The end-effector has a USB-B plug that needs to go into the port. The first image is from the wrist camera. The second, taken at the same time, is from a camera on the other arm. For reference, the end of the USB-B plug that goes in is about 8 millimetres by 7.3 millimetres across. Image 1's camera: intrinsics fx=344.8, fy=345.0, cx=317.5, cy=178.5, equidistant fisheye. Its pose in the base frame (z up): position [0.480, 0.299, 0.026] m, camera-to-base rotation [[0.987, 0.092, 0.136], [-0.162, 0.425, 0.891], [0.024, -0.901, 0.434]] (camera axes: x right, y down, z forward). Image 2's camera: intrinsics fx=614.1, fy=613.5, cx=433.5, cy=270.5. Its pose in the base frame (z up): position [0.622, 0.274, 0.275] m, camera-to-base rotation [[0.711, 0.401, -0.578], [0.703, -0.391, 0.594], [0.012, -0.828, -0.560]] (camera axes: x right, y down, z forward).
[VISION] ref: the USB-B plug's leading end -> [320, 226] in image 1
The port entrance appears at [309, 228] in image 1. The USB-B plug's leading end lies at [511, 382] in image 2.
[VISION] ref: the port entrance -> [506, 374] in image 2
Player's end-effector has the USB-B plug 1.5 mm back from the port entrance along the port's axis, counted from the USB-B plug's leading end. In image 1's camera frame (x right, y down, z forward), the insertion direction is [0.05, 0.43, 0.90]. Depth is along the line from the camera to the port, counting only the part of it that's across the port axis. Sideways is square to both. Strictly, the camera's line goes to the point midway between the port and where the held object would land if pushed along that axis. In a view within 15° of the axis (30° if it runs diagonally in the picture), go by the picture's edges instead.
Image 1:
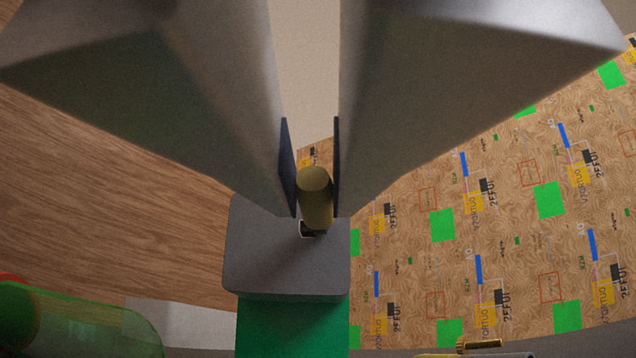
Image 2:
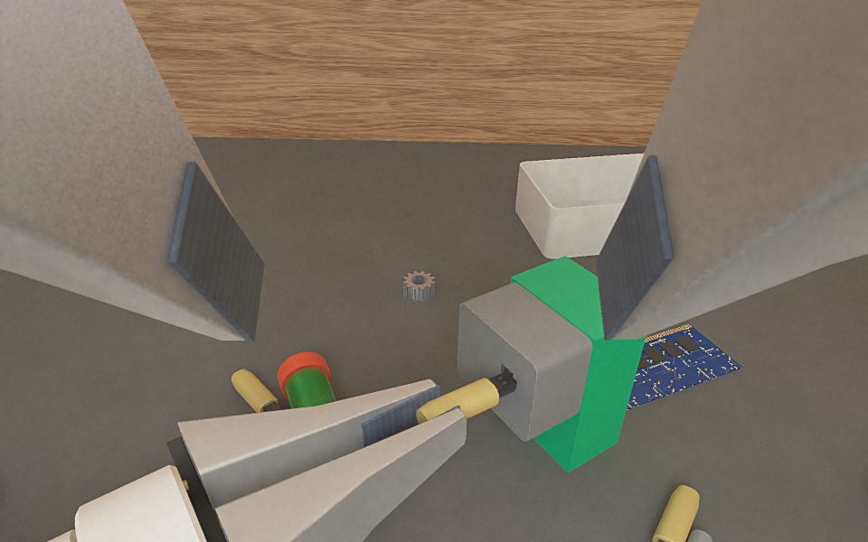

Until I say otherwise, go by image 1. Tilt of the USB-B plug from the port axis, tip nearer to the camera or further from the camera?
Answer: Nearer

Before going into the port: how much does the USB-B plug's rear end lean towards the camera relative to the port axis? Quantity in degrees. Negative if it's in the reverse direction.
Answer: -2.0

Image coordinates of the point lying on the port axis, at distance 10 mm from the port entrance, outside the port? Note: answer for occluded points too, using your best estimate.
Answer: [307, 221]

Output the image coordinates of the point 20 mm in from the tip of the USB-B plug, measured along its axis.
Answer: [317, 210]

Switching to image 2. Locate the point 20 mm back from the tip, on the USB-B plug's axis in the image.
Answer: [476, 397]

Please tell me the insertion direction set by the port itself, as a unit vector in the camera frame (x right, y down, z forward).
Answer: [0.84, -0.30, 0.46]

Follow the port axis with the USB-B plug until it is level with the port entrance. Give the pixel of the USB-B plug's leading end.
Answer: [514, 380]

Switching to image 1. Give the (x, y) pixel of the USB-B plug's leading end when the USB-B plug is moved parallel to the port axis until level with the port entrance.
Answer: [320, 227]

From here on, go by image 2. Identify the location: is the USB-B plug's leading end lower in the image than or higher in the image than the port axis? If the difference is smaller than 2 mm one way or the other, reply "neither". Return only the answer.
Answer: Lower

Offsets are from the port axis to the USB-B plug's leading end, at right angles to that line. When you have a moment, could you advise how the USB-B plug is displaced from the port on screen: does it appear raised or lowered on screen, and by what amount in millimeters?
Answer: Lowered, 4.0 mm
